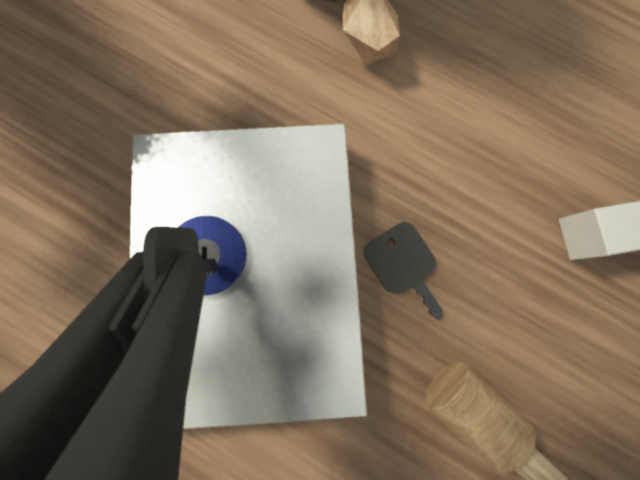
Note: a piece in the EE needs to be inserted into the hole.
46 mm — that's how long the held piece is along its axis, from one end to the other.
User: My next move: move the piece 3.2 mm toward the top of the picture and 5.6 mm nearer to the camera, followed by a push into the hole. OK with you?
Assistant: No. That move goes the wrong way. Tilt the piece's tail end 8.5° toward the top of the picture, pivoting on its leading end. Roll it 2.3° anticlockwise, as seen from its tail end. Move the piece 3.2 mm toward the top of the picture and 5.6 mm further from the camera. Then push it straight in.

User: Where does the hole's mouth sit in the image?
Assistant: (204, 254)

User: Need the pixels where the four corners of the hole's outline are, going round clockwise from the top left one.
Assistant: (201, 246), (207, 246), (207, 262), (201, 263)

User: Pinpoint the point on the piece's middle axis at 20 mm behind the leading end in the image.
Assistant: (193, 271)

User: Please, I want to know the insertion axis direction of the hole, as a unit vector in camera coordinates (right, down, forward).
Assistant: [-0.01, 0.15, 0.99]

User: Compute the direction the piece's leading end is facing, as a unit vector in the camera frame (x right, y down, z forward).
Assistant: [0.01, 0.00, 1.00]

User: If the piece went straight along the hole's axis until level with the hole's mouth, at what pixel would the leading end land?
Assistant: (215, 266)

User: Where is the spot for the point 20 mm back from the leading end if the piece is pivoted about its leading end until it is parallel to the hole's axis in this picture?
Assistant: (195, 261)

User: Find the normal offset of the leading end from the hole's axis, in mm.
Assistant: 6.4 mm
